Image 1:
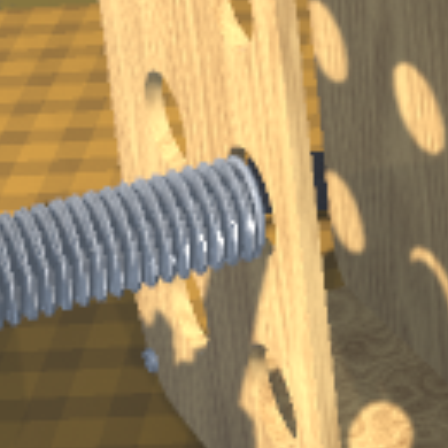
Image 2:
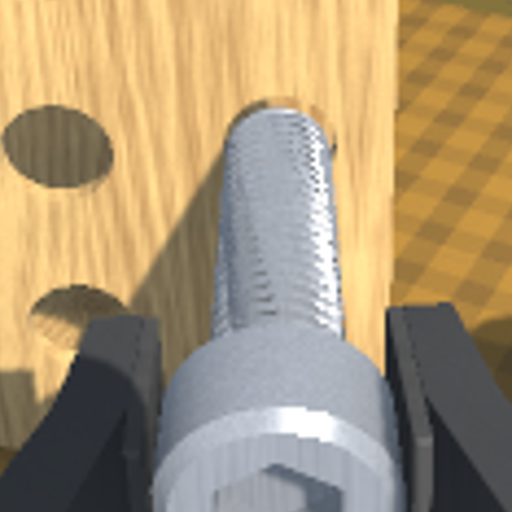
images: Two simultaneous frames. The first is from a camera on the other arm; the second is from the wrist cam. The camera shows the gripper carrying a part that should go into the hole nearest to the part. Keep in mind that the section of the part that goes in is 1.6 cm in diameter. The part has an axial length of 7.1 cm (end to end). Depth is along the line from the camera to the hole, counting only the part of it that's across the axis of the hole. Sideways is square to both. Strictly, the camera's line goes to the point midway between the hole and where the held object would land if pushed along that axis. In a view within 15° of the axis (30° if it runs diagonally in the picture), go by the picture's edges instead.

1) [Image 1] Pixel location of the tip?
[246, 206]

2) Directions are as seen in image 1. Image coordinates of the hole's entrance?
[250, 201]

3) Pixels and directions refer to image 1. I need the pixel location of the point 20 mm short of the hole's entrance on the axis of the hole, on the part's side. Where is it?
[126, 243]

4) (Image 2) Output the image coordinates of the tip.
[278, 151]

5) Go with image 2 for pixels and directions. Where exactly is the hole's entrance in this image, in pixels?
[280, 145]

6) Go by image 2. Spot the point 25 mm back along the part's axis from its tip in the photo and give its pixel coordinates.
[278, 247]

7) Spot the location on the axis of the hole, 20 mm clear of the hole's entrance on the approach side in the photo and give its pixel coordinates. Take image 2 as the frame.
[284, 225]

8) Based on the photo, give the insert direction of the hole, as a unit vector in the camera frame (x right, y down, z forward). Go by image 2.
[-0.03, -0.49, 0.87]

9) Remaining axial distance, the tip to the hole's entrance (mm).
0.6 mm

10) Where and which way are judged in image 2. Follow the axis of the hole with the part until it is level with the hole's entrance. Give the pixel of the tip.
[278, 149]

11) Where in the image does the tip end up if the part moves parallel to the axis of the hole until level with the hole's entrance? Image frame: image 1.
[250, 204]

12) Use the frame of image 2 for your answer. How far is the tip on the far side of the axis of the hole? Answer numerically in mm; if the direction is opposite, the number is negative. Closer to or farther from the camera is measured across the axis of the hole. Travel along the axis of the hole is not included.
0.7

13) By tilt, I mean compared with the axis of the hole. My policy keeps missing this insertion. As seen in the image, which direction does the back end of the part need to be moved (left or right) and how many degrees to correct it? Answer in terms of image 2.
Right, 2 degrees

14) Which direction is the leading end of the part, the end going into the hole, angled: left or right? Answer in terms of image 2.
right

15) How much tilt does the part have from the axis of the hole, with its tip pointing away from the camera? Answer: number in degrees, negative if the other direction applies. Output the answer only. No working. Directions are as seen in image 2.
3

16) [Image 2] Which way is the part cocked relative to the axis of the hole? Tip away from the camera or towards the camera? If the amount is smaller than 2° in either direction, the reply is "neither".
away
